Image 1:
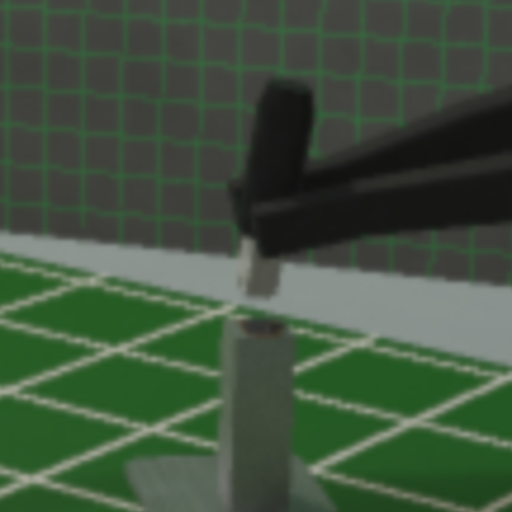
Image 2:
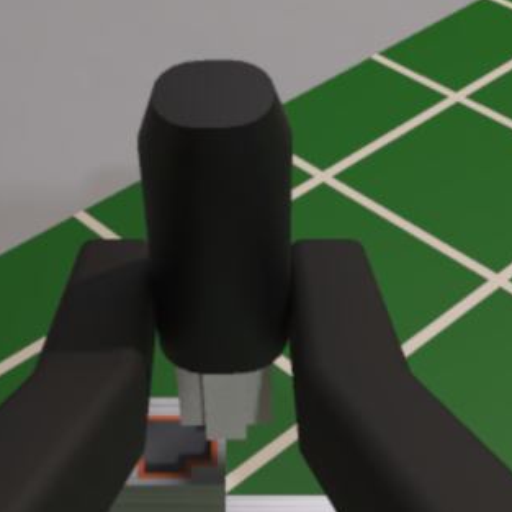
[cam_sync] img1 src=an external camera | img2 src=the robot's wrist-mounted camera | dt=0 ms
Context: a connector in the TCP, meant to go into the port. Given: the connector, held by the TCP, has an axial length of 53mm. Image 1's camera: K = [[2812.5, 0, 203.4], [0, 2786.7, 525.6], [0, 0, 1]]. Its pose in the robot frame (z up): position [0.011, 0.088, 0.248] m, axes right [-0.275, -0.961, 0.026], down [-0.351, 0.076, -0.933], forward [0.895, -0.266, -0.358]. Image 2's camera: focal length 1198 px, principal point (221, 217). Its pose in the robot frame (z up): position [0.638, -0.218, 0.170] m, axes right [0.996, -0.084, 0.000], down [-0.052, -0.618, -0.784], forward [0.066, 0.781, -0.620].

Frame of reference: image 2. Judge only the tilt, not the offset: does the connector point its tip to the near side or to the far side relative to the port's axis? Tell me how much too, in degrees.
7.9° to the far side
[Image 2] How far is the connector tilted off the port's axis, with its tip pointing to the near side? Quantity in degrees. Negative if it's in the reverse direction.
-7.9
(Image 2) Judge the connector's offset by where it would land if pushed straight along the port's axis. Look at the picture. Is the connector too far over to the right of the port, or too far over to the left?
right
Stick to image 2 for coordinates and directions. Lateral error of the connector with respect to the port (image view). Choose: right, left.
Right
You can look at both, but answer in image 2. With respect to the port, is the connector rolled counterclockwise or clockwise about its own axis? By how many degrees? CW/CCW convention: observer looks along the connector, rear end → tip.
0.0°
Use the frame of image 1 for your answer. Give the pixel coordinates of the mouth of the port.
(258, 327)
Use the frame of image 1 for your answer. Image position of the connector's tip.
(252, 291)
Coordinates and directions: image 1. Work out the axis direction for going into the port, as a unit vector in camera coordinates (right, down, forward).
[-0.03, 0.93, 0.36]
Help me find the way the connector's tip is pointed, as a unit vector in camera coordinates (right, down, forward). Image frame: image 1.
[-0.17, 0.92, 0.35]
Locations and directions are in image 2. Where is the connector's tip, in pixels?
(226, 404)
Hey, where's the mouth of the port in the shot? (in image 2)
(166, 439)
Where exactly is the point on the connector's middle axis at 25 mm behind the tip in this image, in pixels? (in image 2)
(220, 277)
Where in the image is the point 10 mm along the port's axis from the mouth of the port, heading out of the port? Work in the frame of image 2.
(163, 387)
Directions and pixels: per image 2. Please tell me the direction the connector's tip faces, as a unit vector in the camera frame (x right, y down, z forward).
[0.03, 0.69, 0.72]
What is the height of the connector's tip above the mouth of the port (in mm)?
6.8
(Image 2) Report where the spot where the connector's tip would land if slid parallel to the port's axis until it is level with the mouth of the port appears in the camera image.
(226, 439)
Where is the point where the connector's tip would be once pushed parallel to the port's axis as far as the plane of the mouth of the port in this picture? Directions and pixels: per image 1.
(251, 318)
